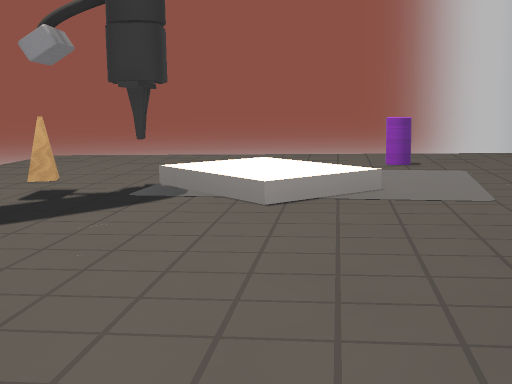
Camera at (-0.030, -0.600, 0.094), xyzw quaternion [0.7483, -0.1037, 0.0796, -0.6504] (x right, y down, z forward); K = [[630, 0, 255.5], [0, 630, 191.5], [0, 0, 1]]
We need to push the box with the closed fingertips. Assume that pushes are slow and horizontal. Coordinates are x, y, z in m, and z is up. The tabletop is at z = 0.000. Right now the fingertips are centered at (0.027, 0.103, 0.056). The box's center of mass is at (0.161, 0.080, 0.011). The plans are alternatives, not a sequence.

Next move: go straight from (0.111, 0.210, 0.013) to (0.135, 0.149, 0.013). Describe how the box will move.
It slides along with almost no turn.

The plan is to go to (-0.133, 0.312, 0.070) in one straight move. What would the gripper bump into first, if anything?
The pyramid

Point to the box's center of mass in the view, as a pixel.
(264, 176)

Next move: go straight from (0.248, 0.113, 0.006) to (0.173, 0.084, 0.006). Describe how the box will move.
It slides along with almost no turn.

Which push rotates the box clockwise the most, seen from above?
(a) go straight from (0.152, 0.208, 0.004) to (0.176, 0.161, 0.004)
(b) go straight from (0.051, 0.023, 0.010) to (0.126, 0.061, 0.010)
(a)

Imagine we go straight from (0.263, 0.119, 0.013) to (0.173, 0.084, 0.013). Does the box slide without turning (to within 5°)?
Yes.

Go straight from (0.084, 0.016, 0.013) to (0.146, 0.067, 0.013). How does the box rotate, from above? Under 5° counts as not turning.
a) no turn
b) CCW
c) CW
a

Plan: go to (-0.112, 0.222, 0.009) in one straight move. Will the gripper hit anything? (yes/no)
yes
